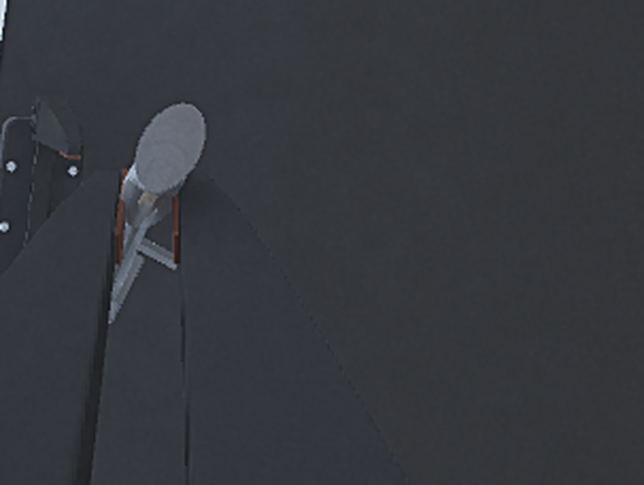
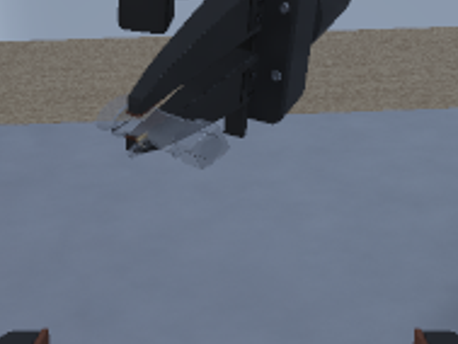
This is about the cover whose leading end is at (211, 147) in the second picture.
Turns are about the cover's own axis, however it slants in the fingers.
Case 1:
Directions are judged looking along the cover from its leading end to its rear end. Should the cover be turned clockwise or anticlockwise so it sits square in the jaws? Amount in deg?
Clockwise, 24°
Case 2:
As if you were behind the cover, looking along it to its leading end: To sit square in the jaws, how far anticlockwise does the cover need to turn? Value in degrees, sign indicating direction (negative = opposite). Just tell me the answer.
24
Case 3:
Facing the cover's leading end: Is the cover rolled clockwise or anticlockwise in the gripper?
Anticlockwise
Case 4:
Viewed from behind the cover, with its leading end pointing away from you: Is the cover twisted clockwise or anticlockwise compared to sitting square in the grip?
Clockwise
